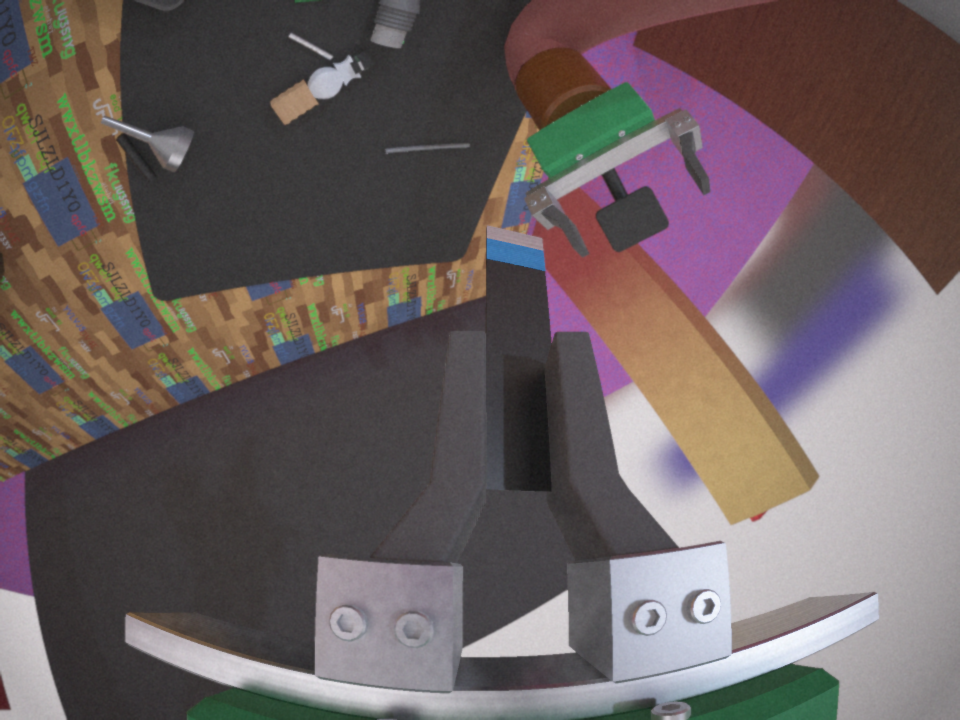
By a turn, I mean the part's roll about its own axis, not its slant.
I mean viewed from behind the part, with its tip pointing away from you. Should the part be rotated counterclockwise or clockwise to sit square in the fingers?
counterclockwise

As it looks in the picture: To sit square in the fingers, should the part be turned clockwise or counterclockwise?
counterclockwise

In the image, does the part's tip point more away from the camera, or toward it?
away

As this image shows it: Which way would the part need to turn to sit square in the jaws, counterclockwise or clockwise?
counterclockwise

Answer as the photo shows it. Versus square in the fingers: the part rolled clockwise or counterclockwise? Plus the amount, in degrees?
clockwise, 16 degrees
